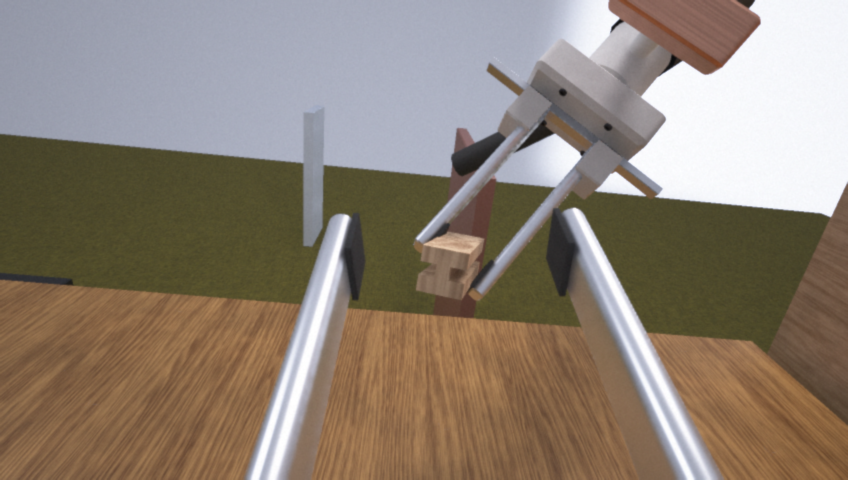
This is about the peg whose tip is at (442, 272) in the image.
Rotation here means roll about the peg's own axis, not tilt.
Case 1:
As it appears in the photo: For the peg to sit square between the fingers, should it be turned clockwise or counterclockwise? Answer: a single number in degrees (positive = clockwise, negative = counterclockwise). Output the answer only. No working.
29

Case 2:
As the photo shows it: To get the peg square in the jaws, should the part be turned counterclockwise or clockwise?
Clockwise

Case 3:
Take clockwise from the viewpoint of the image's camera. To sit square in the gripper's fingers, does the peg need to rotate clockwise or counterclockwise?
Clockwise
